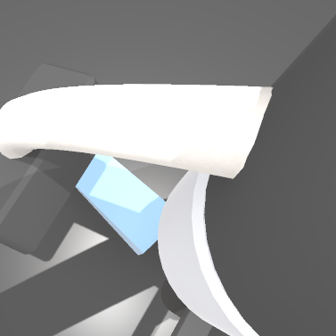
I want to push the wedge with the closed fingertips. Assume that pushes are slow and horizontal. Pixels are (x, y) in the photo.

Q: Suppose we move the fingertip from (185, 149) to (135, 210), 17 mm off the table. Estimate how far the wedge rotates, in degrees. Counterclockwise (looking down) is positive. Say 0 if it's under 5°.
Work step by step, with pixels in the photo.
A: In the photo, it goes mostly down.
The center of mass is at (126, 205).
The push's line passes right of the center of mass.
Pushing down, right of the center of mass, turns it clockwise.
Answer: -30
